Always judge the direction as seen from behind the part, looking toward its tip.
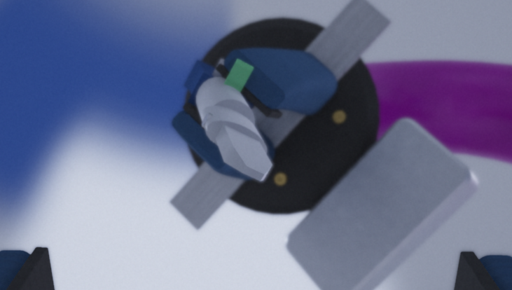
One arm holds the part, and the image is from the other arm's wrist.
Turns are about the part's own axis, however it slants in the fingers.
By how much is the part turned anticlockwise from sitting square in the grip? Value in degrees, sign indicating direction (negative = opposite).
-12.8

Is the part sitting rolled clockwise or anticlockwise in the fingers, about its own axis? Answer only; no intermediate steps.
clockwise

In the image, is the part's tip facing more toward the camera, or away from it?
toward
